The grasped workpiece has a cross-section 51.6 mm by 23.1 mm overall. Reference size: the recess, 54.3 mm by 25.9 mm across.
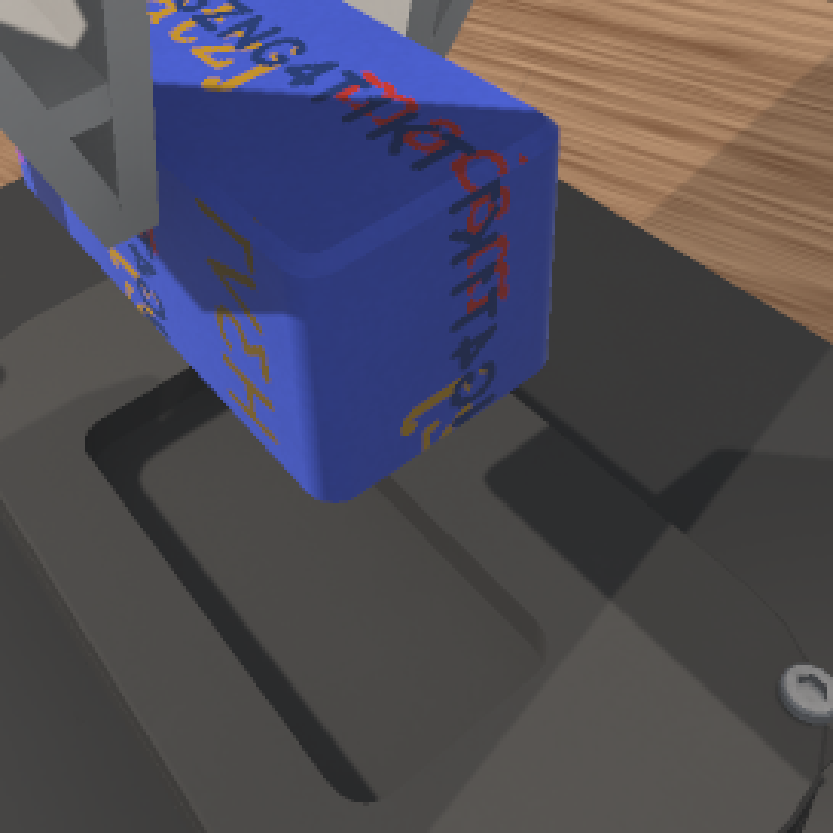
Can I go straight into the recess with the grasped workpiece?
Yes. It's lined up and straight, so guide it straight in.

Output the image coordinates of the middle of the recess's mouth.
(290, 529)

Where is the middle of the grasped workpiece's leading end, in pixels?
(253, 262)

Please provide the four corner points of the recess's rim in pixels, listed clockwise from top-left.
(73, 434), (246, 333), (565, 649), (357, 822)

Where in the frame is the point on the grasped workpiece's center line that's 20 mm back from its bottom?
(228, 79)

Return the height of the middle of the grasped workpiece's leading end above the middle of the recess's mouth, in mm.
38.9 mm

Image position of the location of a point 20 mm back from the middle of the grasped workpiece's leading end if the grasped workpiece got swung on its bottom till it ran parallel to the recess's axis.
(228, 79)

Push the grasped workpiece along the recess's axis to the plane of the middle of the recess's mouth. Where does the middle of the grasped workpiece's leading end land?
(289, 523)

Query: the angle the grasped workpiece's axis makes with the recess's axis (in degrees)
0 degrees
